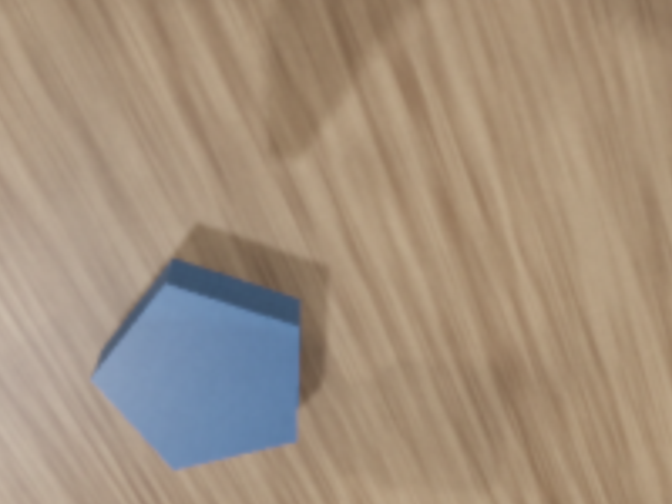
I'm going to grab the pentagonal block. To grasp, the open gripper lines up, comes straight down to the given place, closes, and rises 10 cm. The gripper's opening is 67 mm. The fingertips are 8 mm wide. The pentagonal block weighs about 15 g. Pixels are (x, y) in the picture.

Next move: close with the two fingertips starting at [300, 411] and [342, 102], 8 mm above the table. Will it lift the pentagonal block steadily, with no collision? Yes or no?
No
